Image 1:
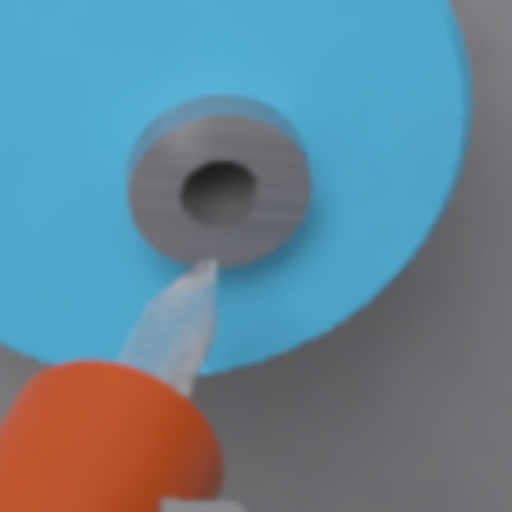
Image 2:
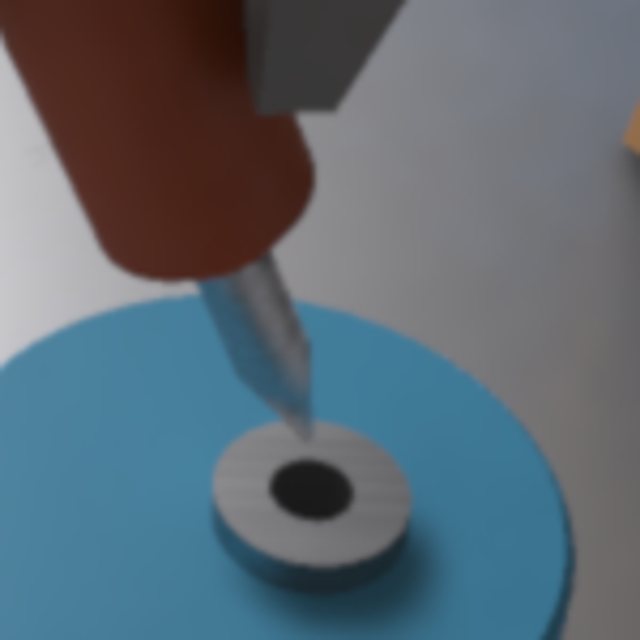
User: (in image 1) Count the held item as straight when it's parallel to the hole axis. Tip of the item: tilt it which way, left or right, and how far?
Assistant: 20° to the left
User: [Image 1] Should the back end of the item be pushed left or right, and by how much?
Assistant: Right, 20°
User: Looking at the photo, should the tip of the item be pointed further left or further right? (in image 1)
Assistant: It should be pointed further left.
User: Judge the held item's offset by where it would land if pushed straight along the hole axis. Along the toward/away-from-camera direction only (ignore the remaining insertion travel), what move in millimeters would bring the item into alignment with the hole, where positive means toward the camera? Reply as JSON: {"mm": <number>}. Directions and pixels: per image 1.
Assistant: {"mm": 1.3}
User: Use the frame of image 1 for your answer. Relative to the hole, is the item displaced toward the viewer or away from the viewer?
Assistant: Away from the viewer
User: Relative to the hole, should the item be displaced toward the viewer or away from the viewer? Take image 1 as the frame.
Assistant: Toward the viewer
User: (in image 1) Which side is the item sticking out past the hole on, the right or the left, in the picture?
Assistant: left
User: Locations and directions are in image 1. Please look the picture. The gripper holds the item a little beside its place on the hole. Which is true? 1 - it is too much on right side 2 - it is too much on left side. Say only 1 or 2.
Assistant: 2
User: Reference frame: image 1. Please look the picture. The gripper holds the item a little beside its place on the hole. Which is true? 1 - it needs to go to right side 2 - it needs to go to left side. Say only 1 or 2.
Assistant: 1
